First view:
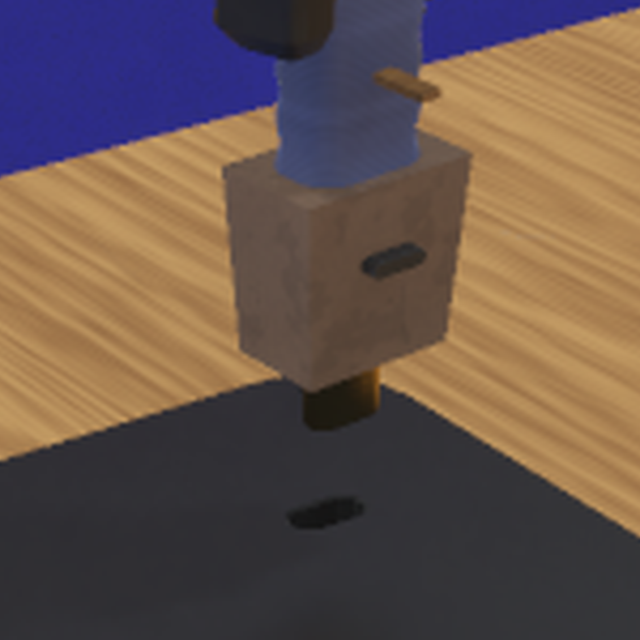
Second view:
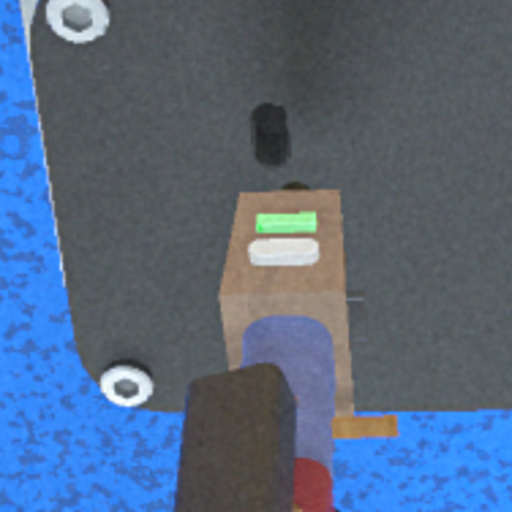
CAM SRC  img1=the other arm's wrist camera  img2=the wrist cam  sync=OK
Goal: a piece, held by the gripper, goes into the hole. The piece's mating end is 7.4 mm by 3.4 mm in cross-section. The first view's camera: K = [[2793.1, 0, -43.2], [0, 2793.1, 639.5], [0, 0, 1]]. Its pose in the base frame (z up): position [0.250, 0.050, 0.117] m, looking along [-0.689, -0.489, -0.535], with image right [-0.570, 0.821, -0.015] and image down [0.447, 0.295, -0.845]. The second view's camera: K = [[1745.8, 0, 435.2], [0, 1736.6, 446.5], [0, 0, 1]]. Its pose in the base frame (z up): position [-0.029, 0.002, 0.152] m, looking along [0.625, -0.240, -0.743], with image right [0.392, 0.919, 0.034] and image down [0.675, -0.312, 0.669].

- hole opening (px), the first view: [327, 511]
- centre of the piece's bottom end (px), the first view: [341, 415]
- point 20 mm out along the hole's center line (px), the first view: [340, 305]
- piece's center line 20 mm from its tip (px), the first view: [346, 198]
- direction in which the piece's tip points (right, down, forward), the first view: [0.05, 0.84, 0.55]
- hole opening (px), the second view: [270, 136]
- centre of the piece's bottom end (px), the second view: [297, 210]
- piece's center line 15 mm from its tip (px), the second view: [292, 306]
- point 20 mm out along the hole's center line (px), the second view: [263, 247]
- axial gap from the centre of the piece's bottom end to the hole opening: 11 mm
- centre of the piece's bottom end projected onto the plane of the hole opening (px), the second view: [300, 149]
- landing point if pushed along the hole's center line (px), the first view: [333, 531]
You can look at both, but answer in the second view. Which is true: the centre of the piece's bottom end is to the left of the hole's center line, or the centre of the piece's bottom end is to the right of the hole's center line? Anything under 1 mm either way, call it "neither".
right
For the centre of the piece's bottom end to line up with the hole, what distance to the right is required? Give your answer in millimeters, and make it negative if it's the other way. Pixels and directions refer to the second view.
-3
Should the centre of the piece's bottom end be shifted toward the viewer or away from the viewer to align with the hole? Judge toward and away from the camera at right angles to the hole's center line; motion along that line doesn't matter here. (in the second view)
toward
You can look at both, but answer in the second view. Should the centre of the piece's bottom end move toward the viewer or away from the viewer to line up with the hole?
toward
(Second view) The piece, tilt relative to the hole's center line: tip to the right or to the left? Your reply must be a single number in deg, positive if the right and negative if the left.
0
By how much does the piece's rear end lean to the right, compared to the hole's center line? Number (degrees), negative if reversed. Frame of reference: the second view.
0
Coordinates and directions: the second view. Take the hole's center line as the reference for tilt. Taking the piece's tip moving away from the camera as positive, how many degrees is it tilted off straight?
-2°
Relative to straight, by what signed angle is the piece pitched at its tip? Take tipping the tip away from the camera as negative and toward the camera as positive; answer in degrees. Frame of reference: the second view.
+2°
